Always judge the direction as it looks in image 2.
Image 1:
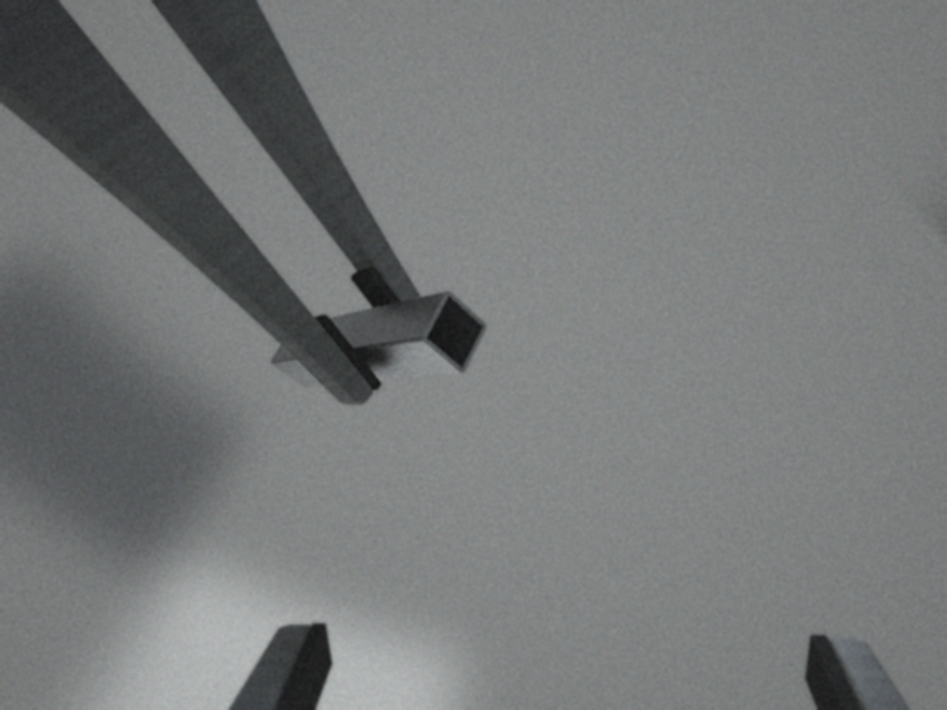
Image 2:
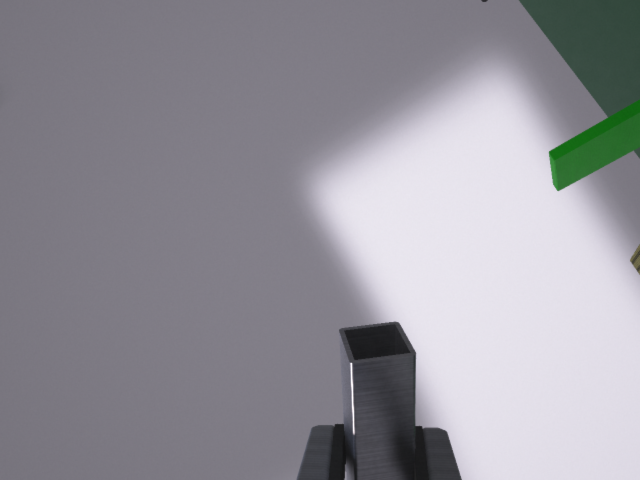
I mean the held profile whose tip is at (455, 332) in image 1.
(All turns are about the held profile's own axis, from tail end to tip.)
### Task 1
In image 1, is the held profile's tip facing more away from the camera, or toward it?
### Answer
toward
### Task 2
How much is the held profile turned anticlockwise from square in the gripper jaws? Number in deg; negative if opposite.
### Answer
+13.7
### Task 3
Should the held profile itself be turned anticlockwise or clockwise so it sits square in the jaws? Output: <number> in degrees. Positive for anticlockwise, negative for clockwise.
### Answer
-13.7
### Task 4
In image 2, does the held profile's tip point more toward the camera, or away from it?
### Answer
toward
